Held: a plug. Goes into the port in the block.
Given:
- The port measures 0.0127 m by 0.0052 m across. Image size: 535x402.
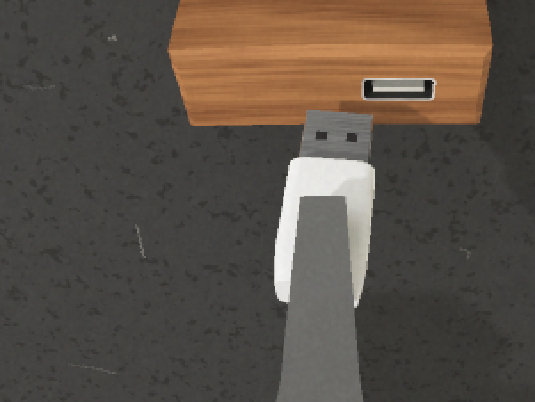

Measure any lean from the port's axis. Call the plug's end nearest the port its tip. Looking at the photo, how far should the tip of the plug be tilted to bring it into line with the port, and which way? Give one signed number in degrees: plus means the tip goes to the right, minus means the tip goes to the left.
-5°

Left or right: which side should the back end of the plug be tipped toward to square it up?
Right

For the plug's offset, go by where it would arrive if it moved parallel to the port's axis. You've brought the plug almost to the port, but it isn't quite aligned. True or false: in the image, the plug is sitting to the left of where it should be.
True

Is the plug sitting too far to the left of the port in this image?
Yes

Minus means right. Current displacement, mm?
10.7 mm
